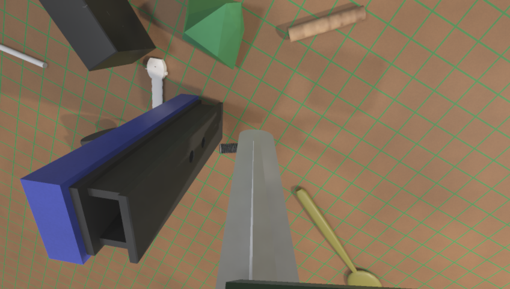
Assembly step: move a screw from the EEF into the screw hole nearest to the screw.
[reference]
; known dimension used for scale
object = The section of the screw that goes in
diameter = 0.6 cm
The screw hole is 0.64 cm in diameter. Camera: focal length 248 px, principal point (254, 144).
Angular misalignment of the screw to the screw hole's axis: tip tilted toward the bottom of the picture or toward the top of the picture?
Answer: Down
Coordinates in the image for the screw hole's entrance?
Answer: (203, 142)
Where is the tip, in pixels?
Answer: (219, 148)
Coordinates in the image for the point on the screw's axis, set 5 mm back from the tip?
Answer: (228, 148)
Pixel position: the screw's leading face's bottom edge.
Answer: (219, 154)
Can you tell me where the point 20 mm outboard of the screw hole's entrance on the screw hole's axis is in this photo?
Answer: (237, 146)
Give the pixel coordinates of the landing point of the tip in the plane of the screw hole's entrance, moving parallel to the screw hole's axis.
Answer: (199, 146)
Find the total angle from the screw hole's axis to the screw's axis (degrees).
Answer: 21.3
